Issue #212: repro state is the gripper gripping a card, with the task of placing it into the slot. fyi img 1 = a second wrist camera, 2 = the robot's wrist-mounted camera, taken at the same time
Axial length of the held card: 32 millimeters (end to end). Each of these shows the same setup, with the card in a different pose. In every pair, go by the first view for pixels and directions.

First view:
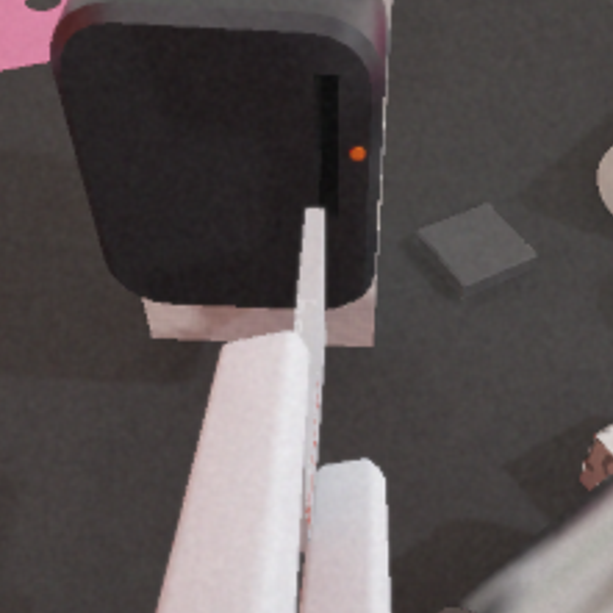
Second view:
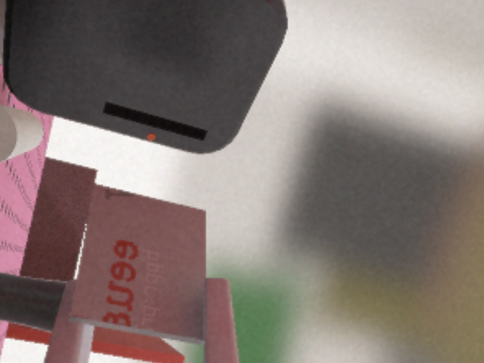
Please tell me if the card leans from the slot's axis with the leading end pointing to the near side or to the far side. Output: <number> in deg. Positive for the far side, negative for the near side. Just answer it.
0
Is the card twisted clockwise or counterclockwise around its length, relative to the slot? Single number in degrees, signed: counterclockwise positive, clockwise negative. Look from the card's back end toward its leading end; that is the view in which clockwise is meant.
0
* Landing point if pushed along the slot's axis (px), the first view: (327, 149)
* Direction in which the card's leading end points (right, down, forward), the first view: [0.01, -0.79, 0.62]

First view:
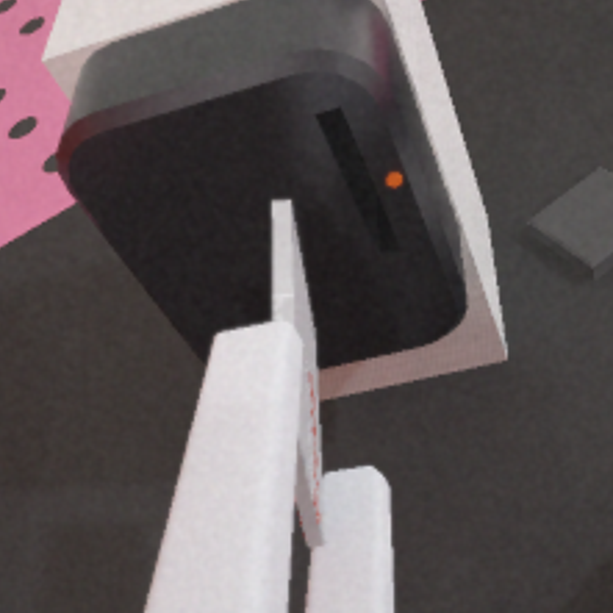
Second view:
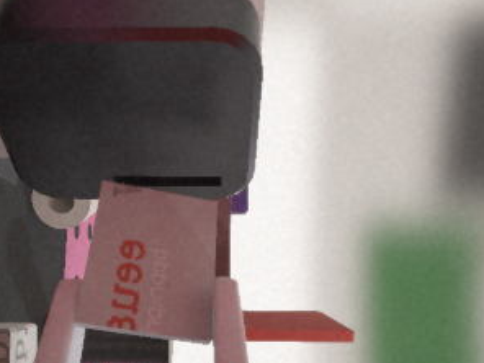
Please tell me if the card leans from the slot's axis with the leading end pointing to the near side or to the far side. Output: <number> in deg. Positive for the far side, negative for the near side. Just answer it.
0
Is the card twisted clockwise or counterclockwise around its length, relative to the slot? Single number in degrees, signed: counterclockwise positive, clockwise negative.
-14
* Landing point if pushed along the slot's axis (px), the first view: (298, 205)
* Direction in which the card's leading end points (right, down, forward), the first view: [-0.09, -0.79, 0.61]
